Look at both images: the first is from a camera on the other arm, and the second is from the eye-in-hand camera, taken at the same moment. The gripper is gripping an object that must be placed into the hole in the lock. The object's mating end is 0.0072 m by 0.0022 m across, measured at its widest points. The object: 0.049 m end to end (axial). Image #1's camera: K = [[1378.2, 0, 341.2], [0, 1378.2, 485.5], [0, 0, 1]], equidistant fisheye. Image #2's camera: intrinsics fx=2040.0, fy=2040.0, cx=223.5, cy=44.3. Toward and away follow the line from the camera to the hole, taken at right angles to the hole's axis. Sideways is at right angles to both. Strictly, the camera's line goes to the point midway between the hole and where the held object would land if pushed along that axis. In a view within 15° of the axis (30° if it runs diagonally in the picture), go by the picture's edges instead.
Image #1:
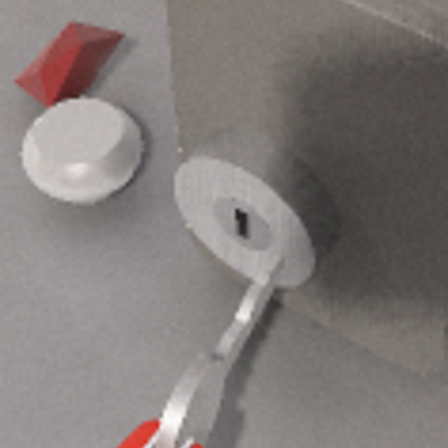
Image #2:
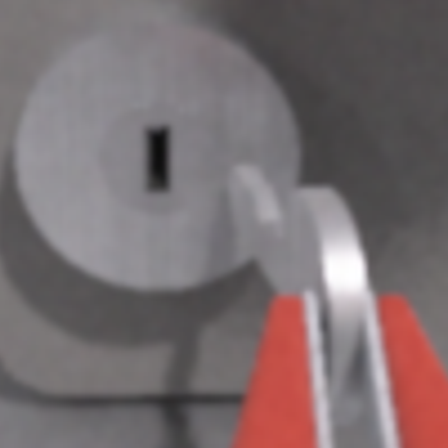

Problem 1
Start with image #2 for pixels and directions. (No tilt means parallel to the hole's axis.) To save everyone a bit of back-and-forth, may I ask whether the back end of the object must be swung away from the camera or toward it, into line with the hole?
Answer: Away
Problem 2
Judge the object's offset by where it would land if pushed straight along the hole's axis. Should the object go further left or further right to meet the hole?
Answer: left
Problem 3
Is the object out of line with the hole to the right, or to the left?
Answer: right
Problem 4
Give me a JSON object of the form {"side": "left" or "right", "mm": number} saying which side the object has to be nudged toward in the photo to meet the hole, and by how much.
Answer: {"side": "left", "mm": 9}
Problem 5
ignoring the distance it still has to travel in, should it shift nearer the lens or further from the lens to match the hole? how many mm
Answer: nearer the lens, 2 mm
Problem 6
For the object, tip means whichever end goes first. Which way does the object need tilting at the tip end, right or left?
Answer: Right
